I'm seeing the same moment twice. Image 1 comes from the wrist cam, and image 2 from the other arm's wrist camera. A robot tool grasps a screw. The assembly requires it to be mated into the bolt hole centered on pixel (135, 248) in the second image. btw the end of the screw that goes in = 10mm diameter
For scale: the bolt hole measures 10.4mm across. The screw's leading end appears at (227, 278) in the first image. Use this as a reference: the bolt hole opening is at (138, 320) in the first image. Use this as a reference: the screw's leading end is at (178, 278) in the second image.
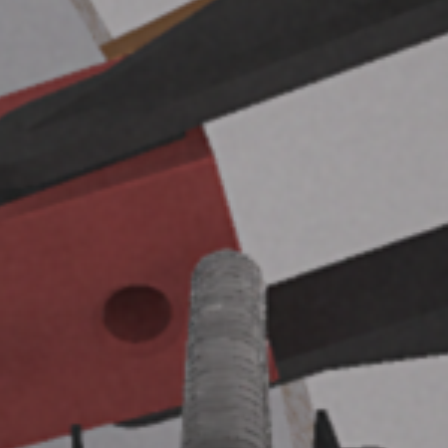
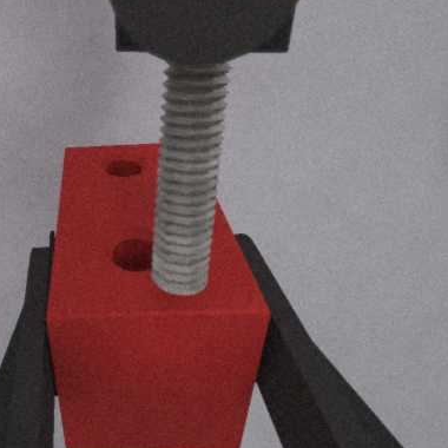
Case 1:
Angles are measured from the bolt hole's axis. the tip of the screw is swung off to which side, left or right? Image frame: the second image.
left

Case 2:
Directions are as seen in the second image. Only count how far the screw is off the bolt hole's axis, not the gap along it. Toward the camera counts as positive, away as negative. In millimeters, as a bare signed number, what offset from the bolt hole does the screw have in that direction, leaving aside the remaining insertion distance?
13

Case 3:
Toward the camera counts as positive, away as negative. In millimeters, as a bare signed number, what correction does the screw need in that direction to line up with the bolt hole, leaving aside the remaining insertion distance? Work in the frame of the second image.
-13

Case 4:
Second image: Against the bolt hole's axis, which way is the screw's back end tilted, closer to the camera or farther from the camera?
Farther

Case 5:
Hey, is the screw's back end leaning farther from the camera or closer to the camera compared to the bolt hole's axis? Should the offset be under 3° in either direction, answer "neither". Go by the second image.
Farther

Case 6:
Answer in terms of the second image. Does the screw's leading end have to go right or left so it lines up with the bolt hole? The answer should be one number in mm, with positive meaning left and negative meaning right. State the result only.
8
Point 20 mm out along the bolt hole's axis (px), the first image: (152, 407)
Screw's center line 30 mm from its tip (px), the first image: (226, 418)
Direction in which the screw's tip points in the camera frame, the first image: [0.17, -0.49, 0.85]
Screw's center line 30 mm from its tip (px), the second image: (192, 114)
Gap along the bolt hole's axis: 5 mm
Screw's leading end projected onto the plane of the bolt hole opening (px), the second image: (177, 299)
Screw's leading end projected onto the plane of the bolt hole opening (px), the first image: (221, 259)
